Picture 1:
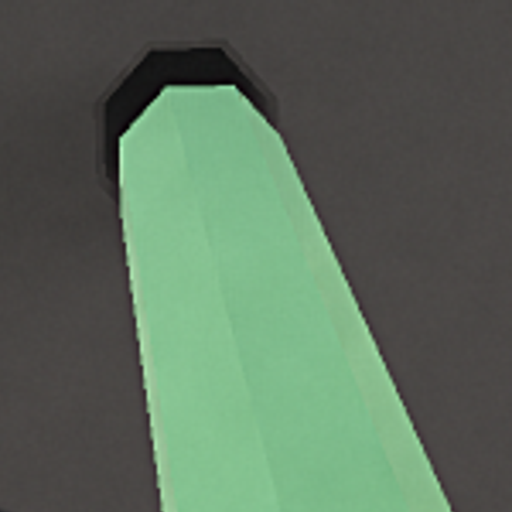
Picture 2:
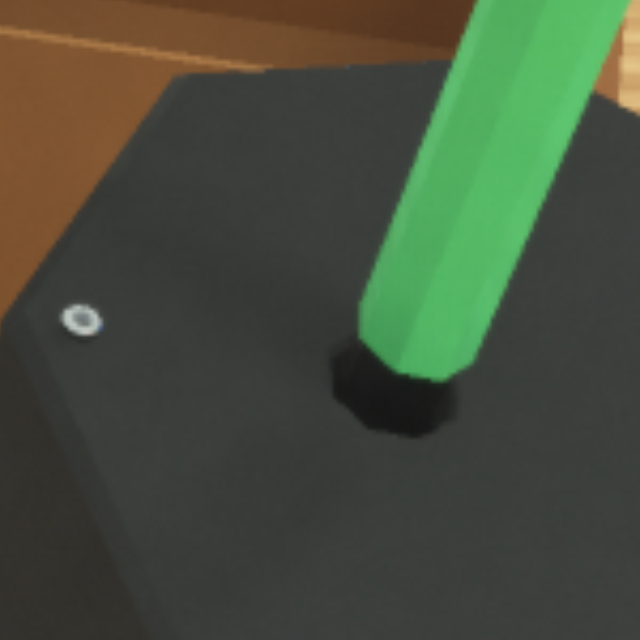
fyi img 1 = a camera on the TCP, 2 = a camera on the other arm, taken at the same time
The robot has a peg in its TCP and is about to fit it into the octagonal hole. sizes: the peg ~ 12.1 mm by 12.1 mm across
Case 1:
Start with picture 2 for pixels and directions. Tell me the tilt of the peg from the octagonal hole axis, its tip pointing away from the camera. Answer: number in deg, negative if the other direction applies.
0
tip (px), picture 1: (199, 173)
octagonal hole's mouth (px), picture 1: (186, 141)
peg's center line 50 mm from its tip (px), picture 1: (286, 476)
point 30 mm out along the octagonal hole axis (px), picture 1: (223, 273)
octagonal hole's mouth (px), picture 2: (393, 383)
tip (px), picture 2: (416, 333)
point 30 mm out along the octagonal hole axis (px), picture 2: (475, 182)
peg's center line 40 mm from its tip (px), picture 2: (534, 46)
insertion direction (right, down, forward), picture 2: [-0.38, 0.53, 0.76]
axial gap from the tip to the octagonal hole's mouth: 8.2 mm
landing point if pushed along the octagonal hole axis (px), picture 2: (395, 385)
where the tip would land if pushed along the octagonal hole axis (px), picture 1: (190, 142)
